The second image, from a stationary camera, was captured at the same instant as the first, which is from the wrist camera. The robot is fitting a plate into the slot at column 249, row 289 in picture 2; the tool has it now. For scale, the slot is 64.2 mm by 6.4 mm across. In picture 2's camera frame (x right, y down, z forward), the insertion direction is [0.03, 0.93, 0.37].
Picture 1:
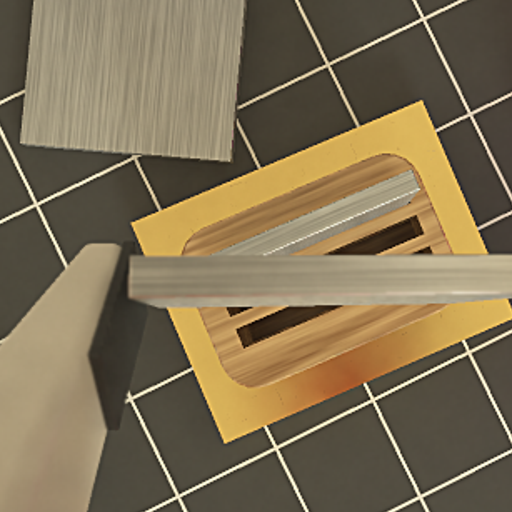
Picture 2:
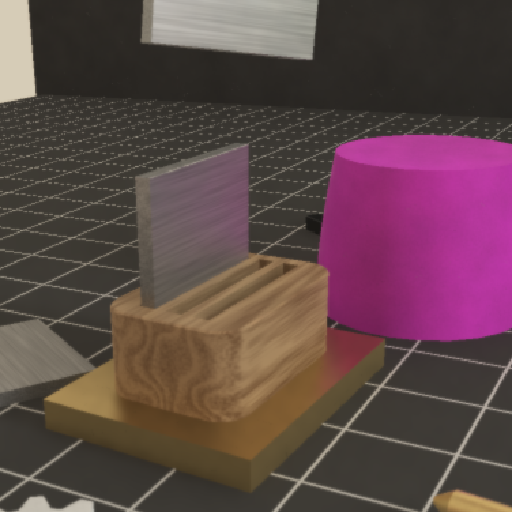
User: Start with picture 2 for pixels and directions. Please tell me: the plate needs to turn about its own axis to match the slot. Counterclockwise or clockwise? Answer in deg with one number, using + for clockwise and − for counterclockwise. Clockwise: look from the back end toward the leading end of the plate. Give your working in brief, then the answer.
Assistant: Across its leading end, its midline runs from x=146, y=43 to x=306, y=60
Matched to the slot, that would run from x=176, y=43 to x=277, y=59
So it's rolled about 22° clockwise
Answer: -22
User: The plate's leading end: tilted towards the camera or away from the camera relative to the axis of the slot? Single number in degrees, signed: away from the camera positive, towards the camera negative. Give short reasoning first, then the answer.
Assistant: If it were straight, the plate would be seen about 85° from end-on
It's seen about 93° from end-on
Its back end leans 93 - 85 = 8° away from the camera, so its leading end points towards the camera
Answer: -8
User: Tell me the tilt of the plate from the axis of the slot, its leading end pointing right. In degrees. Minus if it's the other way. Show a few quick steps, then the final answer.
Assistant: Leading end at x=231, y=52
10 mm back along its center line: x=233, y=18
If it were straight, that would be at x=231, y=18
The difference has a component of 2.8 px right
At about 3.23 px/mm, that's 2.8 / 3.23 = 0.9 mm
Its back end leans asin(0.9 / 10) = 5° that way, so its leading end points left
Answer: -5
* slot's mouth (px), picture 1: x=337, y=297
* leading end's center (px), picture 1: x=309, y=292
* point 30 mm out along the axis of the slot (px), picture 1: x=335, y=299
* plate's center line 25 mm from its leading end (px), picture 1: x=322, y=288
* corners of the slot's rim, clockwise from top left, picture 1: x=235, y=329, x=429, y=245, x=437, y=265, x=243, y=348
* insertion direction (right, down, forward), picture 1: [-0.03, 0.03, 1.00]
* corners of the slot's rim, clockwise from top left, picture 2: x=191, y=316, x=283, y=262, x=298, y=265, x=208, y=320
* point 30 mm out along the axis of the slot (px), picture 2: x=249, y=204
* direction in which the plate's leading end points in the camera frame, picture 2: [-0.07, 0.97, 0.25]
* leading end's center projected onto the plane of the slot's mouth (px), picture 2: x=232, y=289
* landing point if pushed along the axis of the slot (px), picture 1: x=320, y=287
